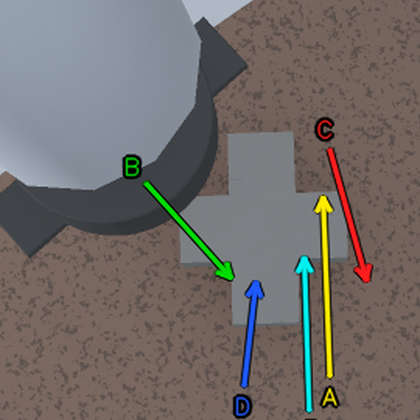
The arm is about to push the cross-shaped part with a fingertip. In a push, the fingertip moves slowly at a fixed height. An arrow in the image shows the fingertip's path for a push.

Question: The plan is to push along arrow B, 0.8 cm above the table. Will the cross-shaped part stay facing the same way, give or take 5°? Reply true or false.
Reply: false
